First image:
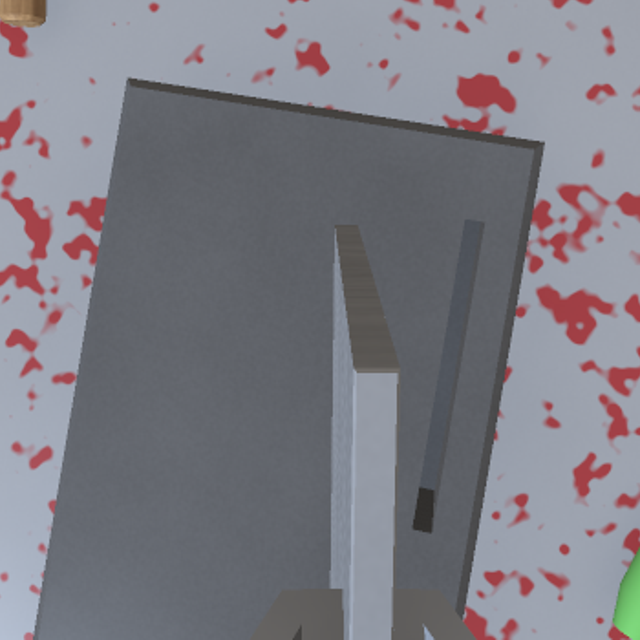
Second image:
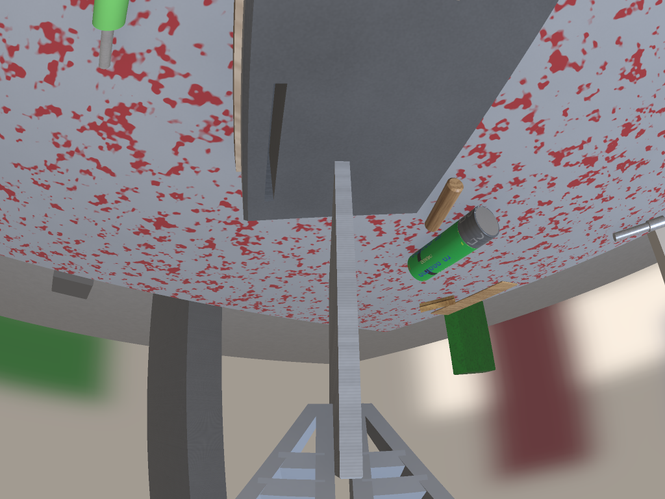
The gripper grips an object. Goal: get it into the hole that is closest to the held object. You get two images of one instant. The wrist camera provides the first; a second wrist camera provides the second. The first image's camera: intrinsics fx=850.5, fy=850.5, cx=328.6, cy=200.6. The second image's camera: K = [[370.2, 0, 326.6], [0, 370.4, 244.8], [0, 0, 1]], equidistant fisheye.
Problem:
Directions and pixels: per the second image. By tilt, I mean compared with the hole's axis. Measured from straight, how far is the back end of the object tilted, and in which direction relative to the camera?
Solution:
9.2°, toward the camera
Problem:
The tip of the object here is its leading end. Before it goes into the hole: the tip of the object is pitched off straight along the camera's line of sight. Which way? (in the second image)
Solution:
Away from the lens
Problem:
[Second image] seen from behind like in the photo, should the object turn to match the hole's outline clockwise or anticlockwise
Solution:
clockwise
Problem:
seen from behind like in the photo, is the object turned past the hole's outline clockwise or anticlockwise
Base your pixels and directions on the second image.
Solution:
anticlockwise
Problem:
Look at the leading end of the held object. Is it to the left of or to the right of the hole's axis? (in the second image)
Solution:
right
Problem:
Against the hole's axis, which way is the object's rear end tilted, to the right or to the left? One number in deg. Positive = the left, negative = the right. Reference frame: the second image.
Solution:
+8.6
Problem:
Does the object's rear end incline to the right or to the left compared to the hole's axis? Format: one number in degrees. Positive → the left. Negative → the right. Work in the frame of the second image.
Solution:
+8.6
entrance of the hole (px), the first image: x=448, y=376
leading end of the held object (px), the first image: x=343, y=417
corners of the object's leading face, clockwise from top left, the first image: x=334, y=224, x=357, y=224, x=351, y=599, x=330, y=599
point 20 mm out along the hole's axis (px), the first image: x=447, y=403
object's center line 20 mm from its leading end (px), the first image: x=349, y=492
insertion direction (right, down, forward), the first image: [0.14, 0.02, 0.99]
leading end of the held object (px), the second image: x=336, y=236
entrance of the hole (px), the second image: x=273, y=152
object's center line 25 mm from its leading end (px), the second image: x=338, y=333
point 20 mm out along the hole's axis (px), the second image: x=279, y=212
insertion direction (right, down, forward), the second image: [-0.16, -0.89, 0.42]
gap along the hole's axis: 29.0 mm
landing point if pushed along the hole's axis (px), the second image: x=319, y=146
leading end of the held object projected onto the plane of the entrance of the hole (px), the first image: x=366, y=375
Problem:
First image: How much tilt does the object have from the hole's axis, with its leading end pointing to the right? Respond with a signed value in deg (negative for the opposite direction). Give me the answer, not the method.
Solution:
-9.0
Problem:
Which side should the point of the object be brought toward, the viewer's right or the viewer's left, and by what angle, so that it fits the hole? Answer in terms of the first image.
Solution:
The viewer's right, 9.0°
